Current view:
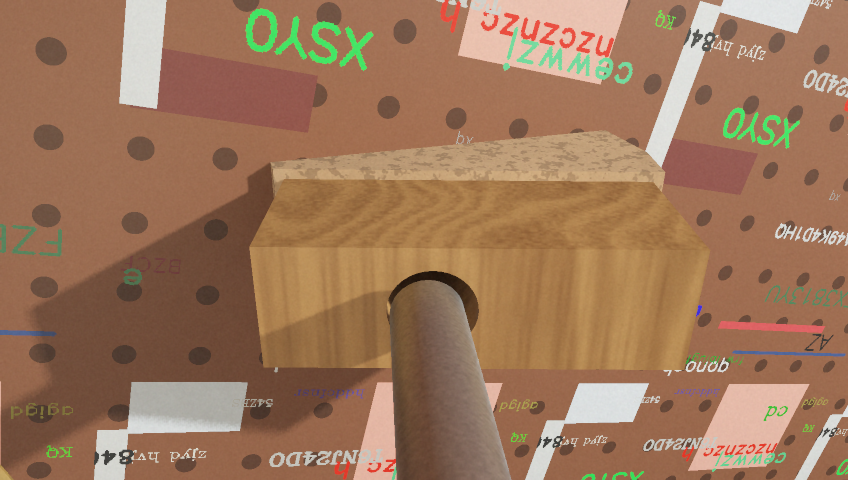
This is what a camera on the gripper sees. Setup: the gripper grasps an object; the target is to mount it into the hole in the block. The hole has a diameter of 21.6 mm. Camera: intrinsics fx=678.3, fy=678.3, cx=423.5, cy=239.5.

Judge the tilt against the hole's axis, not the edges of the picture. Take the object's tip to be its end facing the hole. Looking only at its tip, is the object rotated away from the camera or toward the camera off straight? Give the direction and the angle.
Away from the camera, 5.4°
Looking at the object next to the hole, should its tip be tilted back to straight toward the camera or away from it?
Its tip should be tilted back toward the camera.
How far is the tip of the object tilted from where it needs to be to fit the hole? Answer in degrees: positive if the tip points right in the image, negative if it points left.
-3.9°
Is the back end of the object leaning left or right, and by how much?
Right, 3.9°
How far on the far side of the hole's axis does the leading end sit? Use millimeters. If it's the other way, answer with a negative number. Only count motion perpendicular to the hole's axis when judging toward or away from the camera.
-2.2
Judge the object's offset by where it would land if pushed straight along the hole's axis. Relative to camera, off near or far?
Near
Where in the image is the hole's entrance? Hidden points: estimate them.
(432, 311)
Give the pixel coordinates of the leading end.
(426, 311)
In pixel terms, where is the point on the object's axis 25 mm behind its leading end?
(435, 369)
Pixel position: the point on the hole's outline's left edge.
(386, 312)
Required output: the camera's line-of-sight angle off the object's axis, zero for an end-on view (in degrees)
27.0
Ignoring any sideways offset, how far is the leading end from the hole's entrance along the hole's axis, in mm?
3.3 mm
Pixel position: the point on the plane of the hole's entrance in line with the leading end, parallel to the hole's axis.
(426, 303)
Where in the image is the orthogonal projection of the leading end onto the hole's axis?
(432, 319)
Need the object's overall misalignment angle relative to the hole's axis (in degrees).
6.7
